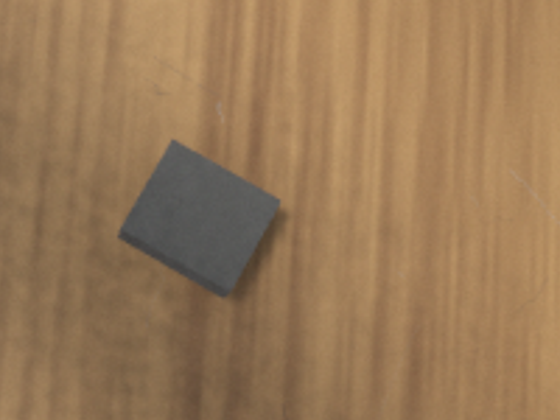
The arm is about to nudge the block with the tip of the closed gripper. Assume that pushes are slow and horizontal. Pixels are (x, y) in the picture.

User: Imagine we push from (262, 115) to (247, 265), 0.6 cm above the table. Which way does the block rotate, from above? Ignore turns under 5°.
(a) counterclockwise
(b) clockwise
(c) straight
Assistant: b
